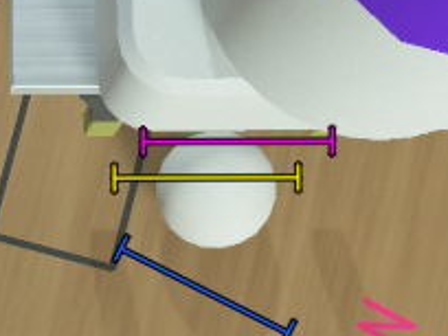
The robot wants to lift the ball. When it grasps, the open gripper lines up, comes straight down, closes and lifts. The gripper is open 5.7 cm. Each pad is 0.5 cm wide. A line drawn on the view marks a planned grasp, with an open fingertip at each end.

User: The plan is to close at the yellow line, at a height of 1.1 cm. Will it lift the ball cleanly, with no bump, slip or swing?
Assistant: Yes.
